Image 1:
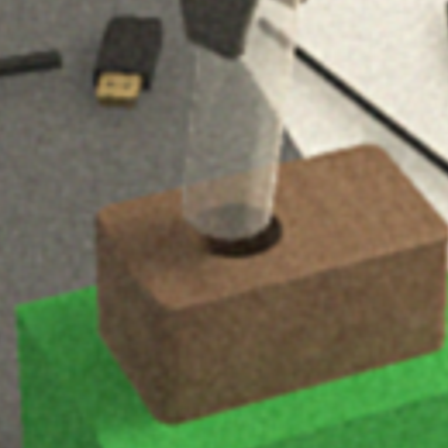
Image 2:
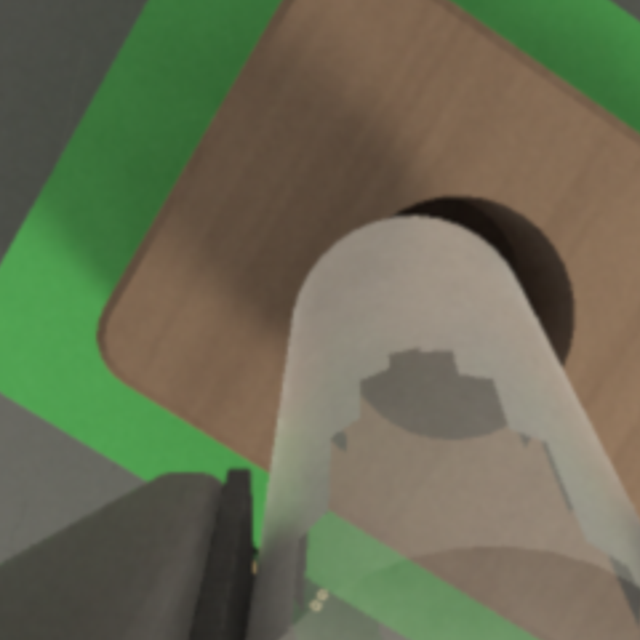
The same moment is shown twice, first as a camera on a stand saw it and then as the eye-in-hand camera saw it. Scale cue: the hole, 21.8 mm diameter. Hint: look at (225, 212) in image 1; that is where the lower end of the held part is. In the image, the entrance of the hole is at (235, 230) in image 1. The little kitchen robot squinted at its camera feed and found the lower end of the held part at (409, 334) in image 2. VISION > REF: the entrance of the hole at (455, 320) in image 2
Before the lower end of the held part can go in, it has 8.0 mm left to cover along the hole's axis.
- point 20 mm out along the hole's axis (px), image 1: (235, 158)
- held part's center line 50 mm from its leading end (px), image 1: (247, 37)
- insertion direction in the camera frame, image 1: [-0.06, 0.83, 0.56]
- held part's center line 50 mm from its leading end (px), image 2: (446, 559)
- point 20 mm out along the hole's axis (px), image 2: (482, 344)
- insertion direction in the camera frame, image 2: [-0.03, -0.29, 0.96]
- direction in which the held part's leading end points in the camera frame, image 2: [0.00, -0.42, 0.91]
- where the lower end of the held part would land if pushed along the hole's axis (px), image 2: (402, 325)
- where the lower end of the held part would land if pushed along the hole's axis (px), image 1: (225, 241)
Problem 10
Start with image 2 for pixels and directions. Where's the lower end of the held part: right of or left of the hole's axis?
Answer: left
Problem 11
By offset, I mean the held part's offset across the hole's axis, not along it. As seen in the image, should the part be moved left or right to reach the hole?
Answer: Right
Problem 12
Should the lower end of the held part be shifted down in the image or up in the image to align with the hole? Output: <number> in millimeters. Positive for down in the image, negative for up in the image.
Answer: -0.5
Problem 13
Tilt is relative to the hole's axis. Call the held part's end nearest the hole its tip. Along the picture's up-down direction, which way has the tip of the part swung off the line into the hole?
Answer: Upward
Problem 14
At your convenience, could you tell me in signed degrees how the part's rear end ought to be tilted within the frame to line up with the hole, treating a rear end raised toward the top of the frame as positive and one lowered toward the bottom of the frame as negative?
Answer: +8°
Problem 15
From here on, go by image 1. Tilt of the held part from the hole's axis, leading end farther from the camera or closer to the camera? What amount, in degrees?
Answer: farther, 6°
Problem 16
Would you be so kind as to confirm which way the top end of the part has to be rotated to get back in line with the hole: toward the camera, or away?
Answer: Away
